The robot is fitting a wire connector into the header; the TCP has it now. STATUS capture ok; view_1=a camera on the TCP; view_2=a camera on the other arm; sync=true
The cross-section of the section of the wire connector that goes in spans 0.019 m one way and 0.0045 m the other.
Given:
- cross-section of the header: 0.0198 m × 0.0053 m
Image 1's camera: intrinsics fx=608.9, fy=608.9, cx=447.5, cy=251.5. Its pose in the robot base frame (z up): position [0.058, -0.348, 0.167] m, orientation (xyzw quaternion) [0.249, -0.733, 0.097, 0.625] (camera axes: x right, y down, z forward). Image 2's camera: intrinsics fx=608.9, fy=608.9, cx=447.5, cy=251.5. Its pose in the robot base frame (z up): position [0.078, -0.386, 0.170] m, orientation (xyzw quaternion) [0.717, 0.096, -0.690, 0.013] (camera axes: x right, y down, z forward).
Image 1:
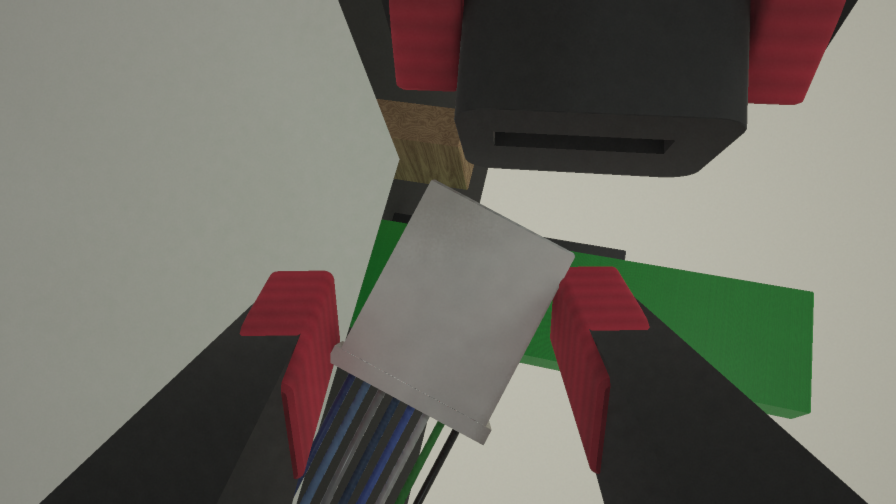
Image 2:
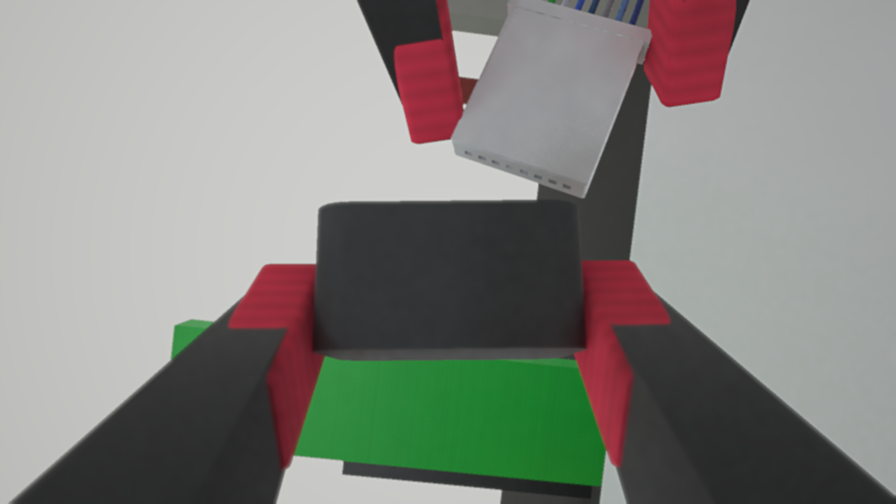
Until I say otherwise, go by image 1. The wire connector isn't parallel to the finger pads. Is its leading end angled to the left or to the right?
right
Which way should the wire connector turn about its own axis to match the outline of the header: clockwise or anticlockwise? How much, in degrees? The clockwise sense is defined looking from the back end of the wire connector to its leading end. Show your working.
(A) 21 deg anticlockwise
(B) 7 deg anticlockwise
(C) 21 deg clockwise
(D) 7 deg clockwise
Across its leading end, its midline runs from (433, 180) to (572, 254)
Matched to the header, that would run from (433, 182) to (574, 254)
So it's rolled about 7° clockwise
Final answer: B
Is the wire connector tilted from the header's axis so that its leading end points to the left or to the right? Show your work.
Leading end at (502, 217)
20 mm back along its center line: (424, 365)
If it were straight, that would be at (490, 386)
The difference has a component of 67.7 px to the left
At about 8.43 px/mm, that's 67.7 / 8.43 = 8.0 mm
Its back end leans asin(8.0 / 20) = 24° that way, so its leading end points to the right
Final answer: right
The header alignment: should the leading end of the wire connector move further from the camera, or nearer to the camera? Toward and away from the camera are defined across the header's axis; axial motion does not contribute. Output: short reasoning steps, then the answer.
Image 1: leading end at (502, 217), header at (580, 143)
Image 2: leading end at (516, 170), header at (456, 223)
Let g be the gap along the axis, d the offset away from image 1's camera, and s the offset to the right in image 1
s ≈ -8.4 mm
In image 1 it looks 9.0 mm out along the axis: 0.95 g + 0.3 d + 0.02 s = 9.0
In image 2 it looks 7.1 mm out along the axis: 0.96 g - 0.27 d + 0.01 s = 7.1
Solving: g = 8.5 mm, d = 3.6 mm
Final answer: nearer
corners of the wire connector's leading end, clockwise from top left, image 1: (432, 177), (576, 254), (568, 255), (433, 183)
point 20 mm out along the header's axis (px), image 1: (569, 318)
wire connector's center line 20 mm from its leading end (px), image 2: (568, 48)
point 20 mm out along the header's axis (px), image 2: (454, 77)
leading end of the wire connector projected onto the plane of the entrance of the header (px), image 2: (519, 231)
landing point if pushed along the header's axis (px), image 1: (507, 149)
